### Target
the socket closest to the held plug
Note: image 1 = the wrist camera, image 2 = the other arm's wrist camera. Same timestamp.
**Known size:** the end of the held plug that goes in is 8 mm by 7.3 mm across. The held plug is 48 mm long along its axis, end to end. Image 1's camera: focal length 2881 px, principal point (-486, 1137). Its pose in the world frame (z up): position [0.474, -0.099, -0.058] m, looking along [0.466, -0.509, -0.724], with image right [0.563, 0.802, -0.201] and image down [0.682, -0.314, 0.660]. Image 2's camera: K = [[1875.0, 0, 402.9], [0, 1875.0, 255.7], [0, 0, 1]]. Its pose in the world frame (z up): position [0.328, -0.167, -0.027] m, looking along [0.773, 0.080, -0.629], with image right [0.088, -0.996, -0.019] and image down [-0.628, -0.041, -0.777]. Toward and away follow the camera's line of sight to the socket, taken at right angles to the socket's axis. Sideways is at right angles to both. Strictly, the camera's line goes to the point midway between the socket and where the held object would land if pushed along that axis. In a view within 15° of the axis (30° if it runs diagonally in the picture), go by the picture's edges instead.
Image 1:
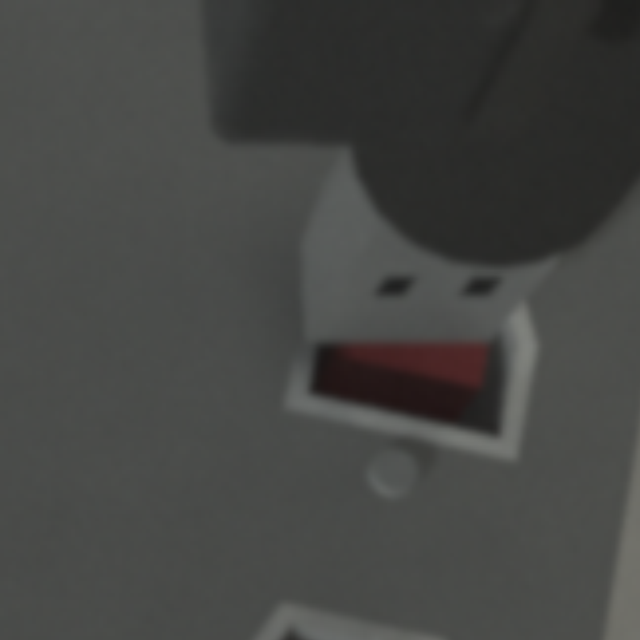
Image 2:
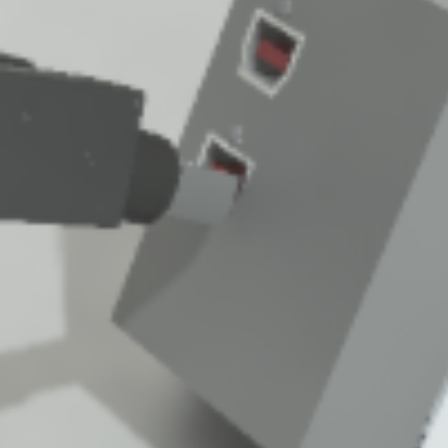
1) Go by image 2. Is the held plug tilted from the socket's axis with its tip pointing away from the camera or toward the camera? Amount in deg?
2° away
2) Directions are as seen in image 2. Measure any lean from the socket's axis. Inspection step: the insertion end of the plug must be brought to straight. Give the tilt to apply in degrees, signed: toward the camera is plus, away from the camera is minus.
2°
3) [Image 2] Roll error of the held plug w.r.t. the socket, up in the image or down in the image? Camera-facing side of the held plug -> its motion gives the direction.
up
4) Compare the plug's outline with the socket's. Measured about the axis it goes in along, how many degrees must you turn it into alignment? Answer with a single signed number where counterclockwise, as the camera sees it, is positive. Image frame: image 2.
-14 degrees
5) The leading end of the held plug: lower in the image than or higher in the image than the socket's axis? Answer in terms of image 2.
lower
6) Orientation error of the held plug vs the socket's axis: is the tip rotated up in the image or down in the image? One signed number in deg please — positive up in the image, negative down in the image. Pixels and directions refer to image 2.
-7
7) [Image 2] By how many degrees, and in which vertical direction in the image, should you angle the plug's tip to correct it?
7° up
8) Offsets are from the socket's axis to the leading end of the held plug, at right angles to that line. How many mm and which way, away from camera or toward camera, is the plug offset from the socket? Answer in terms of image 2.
1 mm toward the camera.
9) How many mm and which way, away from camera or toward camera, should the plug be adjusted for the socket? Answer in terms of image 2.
1 mm away from the camera.
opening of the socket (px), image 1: (418, 339)
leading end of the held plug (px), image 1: (392, 262)
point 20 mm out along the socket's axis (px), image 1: (589, 55)
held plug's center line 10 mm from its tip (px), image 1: (468, 151)
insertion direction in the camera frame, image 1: [-0.01, 0.25, 0.97]
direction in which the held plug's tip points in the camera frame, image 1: [0.00, 0.14, 0.99]
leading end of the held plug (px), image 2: (213, 197)
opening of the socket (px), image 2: (219, 177)
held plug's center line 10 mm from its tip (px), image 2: (161, 183)
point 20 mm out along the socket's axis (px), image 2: (108, 165)
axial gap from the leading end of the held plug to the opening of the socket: 2 mm
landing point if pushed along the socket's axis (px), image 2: (223, 198)
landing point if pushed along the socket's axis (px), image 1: (379, 287)
